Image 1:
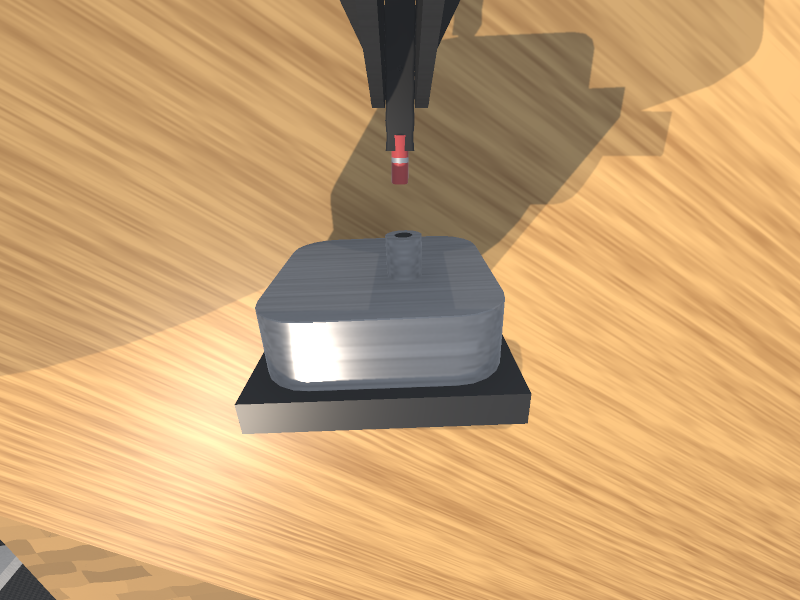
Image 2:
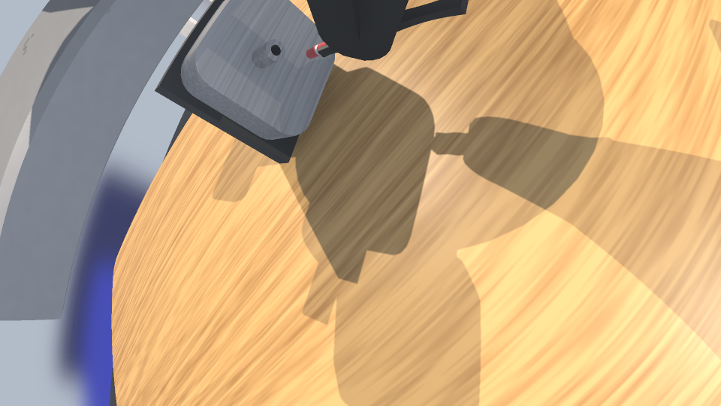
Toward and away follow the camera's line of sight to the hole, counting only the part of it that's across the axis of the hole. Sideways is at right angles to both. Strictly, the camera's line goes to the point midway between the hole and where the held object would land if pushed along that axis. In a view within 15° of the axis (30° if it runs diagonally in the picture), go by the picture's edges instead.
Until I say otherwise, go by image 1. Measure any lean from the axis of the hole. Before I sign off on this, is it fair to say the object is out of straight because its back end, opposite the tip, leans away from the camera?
No
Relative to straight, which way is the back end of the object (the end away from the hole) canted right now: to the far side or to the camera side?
Camera side
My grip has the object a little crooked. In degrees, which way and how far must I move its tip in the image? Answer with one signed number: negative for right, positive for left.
-2°
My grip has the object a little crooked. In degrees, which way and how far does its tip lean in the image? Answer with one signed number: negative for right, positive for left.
2°
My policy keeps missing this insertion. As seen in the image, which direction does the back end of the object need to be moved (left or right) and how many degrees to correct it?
Left, 2 degrees
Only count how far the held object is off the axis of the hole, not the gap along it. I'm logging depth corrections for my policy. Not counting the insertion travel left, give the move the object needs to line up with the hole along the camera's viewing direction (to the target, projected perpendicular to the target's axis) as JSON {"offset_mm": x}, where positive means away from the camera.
{"offset_mm": -6.9}
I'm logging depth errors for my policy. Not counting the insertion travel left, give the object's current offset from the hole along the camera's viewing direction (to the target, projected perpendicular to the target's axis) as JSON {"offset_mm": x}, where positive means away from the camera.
{"offset_mm": 6.9}
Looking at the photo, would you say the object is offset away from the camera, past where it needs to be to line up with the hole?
Yes
